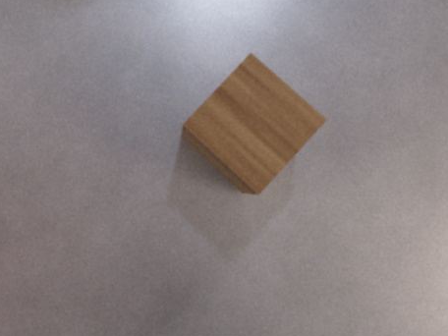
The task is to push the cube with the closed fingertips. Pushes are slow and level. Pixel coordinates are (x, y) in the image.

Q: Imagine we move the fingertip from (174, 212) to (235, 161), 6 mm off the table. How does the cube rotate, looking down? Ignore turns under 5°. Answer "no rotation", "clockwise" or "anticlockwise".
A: anticlockwise
